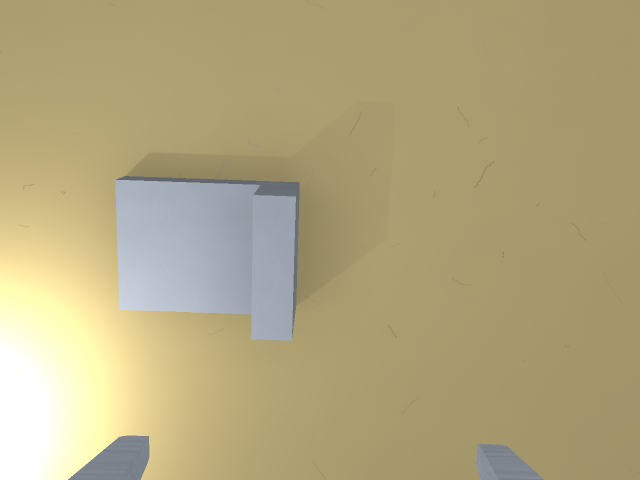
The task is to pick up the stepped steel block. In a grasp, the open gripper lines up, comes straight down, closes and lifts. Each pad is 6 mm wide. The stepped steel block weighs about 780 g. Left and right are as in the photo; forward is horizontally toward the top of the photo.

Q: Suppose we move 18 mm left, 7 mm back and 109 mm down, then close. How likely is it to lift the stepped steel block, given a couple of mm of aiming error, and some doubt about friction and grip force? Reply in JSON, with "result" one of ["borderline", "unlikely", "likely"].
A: {"result": "unlikely"}

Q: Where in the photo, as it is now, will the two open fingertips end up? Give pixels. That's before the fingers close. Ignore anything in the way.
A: (177, 318) and (366, 323)
